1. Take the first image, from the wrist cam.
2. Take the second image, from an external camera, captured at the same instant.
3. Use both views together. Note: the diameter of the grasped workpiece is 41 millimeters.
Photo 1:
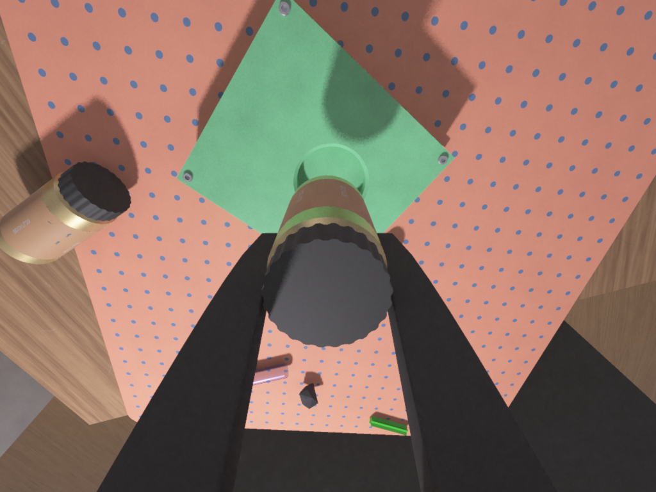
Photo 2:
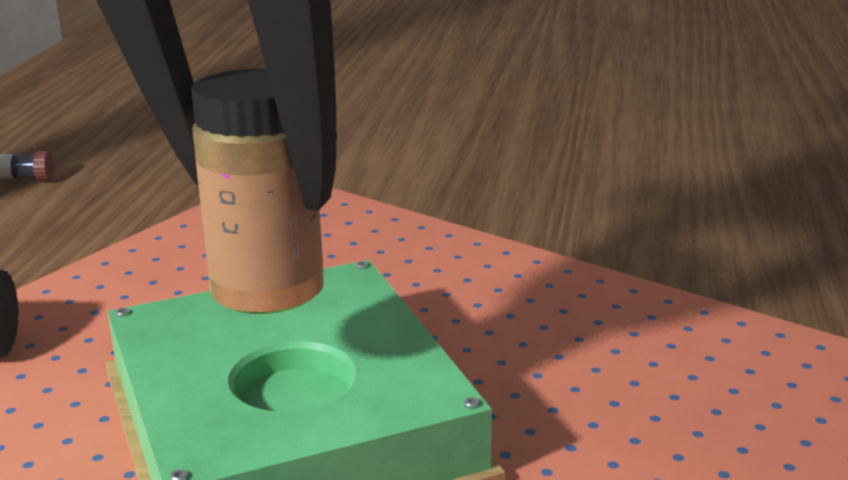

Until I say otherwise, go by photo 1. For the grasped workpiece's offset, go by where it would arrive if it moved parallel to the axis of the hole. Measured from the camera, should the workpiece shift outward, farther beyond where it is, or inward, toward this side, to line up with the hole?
Inward
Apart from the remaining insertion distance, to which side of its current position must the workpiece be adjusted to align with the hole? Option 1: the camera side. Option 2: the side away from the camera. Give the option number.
1
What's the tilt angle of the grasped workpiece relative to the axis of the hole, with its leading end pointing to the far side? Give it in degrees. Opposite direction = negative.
2
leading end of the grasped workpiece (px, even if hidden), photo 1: (327, 213)
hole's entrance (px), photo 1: (331, 183)
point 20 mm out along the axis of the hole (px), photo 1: (332, 192)
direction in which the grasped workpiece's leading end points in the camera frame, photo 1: [0.00, -0.44, 0.90]
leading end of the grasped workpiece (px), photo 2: (267, 290)
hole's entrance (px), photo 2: (292, 374)
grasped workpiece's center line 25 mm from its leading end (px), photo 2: (262, 227)
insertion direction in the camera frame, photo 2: [0.01, 0.90, 0.44]
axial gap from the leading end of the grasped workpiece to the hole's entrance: 38.5 mm
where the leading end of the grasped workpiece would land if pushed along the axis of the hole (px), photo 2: (275, 379)
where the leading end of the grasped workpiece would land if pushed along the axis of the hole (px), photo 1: (325, 192)
